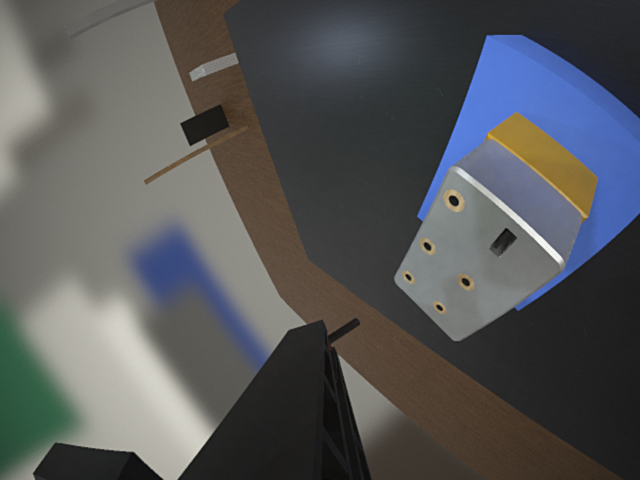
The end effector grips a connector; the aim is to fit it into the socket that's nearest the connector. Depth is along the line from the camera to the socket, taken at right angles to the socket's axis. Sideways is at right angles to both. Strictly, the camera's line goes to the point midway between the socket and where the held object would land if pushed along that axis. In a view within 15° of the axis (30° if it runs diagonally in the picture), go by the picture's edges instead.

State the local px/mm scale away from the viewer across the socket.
1.0

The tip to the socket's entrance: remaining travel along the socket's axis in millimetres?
35 mm

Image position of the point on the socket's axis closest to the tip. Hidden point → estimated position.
[359, 321]

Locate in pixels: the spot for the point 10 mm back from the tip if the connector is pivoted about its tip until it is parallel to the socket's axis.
[341, 334]

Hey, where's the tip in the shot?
[358, 320]

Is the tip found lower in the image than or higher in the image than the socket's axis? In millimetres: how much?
0 mm

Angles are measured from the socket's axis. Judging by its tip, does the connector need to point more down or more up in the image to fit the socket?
up

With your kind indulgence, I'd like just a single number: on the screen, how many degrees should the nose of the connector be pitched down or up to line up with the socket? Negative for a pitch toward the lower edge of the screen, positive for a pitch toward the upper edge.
+6°

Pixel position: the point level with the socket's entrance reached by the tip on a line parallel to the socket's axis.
[407, 277]
